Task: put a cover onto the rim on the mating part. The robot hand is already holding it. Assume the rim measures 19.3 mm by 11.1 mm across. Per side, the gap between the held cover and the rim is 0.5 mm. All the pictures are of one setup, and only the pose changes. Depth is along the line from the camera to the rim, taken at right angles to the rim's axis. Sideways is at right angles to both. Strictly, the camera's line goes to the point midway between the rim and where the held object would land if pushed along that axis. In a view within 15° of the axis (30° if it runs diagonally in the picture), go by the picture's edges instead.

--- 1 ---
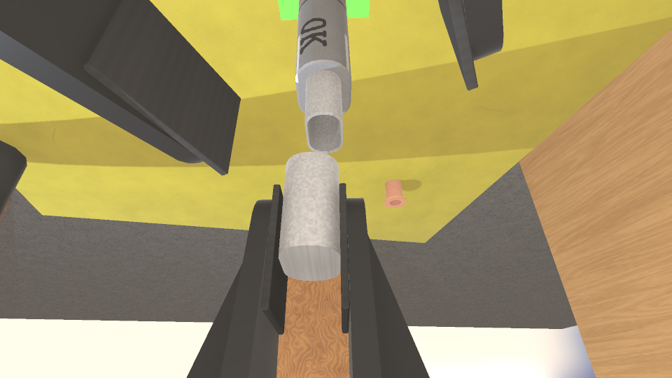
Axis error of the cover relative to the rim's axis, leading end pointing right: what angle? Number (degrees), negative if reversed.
1
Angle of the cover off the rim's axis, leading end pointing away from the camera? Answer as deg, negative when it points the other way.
3
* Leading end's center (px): [313, 176]

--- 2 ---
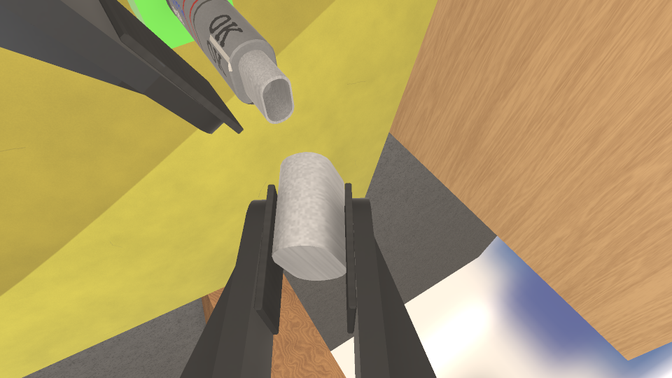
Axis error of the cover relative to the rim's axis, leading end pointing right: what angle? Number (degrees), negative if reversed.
31
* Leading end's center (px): [313, 176]

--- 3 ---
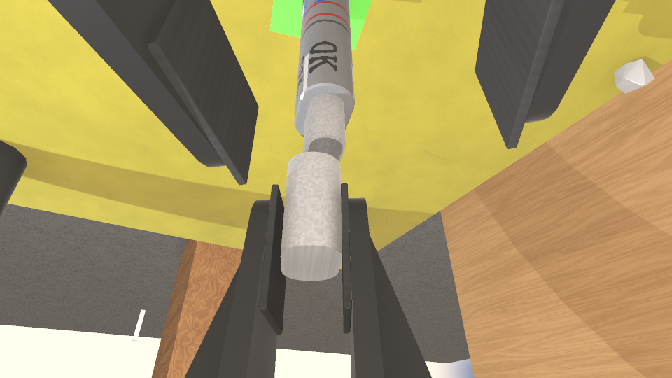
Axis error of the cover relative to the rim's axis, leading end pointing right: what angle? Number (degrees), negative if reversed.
0
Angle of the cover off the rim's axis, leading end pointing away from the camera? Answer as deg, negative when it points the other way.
0
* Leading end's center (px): [313, 176]

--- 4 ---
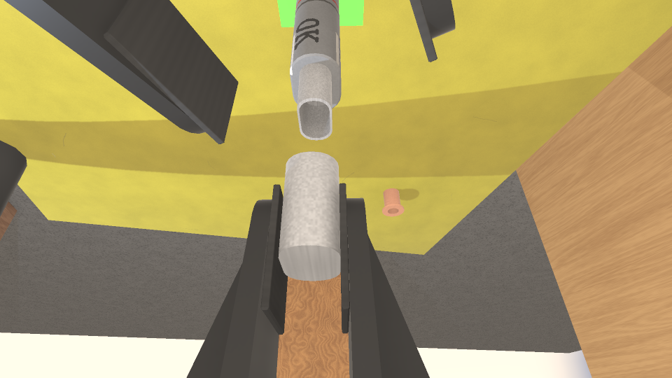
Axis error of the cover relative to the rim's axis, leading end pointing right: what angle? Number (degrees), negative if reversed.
0
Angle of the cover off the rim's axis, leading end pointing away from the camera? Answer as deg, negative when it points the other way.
0
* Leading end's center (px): [313, 176]

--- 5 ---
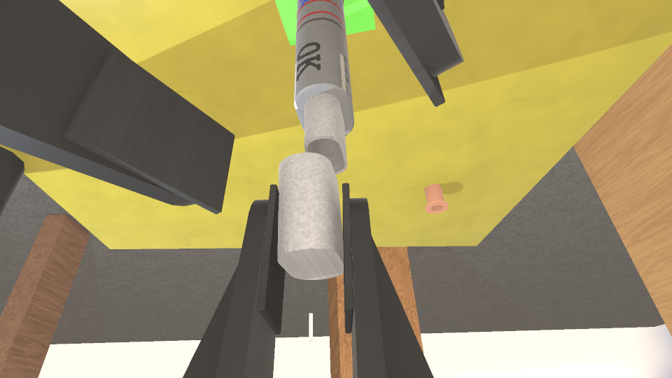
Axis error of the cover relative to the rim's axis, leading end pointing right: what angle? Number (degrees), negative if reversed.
-2
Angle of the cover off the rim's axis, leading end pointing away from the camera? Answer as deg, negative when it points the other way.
-1
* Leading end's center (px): [309, 175]

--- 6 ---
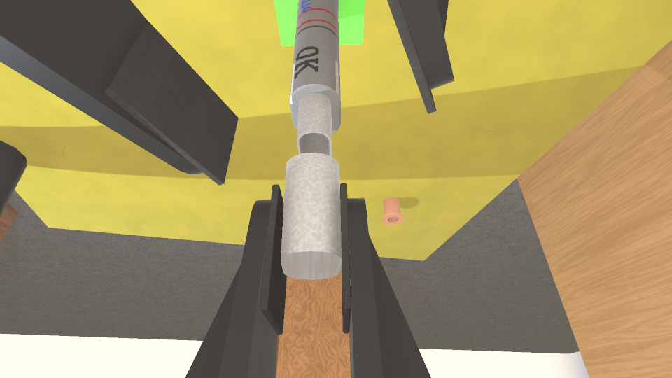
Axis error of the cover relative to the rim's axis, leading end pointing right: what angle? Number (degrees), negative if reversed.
-1
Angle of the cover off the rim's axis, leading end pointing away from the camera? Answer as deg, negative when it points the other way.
-4
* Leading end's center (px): [312, 175]

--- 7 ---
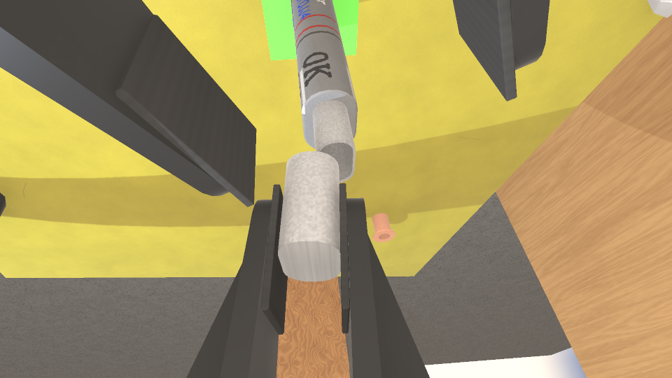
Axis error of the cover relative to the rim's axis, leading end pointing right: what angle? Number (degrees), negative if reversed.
6
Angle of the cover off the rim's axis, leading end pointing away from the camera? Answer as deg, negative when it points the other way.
0
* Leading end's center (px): [313, 177]

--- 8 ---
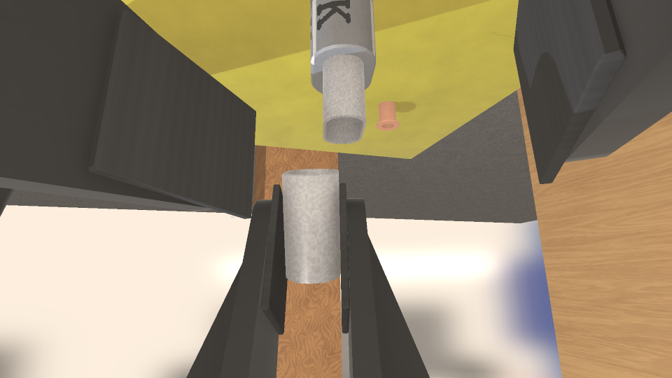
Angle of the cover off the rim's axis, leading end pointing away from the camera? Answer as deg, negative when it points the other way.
-21
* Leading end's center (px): [311, 171]
